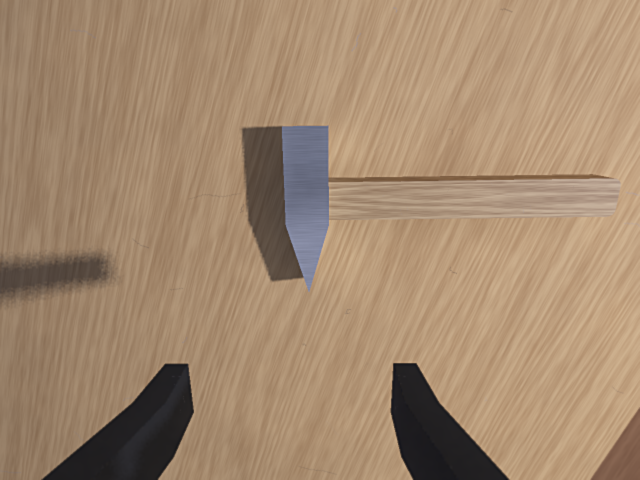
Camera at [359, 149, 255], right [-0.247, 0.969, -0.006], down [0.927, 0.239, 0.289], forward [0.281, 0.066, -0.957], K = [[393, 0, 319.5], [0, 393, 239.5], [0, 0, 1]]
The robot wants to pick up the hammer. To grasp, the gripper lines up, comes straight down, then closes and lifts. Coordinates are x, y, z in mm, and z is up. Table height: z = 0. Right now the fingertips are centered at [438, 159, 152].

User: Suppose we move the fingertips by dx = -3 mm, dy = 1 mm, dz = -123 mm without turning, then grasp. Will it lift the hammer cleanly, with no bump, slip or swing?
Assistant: No.

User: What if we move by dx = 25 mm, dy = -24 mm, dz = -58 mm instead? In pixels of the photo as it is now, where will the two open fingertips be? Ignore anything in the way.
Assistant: [171, 341] and [304, 340]

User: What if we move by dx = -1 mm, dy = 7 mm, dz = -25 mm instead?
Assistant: [231, 348] and [399, 347]

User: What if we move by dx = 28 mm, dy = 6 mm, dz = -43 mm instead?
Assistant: [226, 380] and [369, 380]

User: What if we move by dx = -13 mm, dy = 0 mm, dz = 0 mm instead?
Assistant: [197, 352] and [405, 352]
